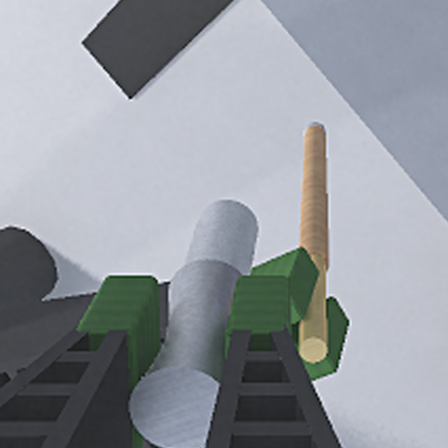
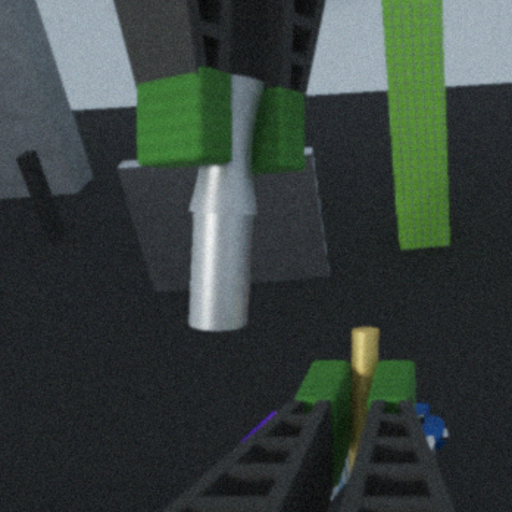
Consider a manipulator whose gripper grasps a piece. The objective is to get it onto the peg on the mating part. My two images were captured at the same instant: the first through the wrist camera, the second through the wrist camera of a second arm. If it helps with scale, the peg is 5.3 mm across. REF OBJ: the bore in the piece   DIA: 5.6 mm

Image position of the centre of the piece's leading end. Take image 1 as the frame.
[227, 226]

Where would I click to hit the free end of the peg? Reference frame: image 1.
[313, 350]

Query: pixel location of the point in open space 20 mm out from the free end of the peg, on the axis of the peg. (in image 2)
[368, 232]

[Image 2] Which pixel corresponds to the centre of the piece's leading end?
[218, 324]

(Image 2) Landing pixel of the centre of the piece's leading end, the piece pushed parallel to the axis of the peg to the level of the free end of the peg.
[218, 326]

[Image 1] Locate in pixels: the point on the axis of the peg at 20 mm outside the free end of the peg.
[312, 416]

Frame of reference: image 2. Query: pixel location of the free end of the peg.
[365, 329]

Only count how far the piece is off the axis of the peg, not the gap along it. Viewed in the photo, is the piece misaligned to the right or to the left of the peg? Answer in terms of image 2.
Left

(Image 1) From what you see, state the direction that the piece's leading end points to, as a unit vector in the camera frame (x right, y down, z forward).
[0.01, -0.33, 0.95]

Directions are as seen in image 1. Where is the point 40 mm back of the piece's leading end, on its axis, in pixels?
[192, 364]

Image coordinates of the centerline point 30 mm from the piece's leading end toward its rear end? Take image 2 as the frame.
[225, 177]

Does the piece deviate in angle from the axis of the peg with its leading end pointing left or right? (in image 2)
Left

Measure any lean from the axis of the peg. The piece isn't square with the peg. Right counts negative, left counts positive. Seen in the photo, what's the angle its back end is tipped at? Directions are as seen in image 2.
-1.8°

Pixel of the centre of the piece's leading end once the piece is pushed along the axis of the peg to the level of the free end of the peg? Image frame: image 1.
[228, 225]

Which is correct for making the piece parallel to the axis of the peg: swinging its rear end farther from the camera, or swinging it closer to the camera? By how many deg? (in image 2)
Farther, 3.5 degrees

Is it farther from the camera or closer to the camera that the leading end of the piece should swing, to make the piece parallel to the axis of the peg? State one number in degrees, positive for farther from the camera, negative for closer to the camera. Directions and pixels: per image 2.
-3.5

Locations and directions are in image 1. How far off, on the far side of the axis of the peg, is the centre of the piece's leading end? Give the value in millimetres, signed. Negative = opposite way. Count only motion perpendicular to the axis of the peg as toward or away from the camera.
-23.7

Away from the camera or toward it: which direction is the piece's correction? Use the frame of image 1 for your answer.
Away from the camera.

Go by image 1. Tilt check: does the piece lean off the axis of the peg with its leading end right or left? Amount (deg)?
Right, 0.8 degrees
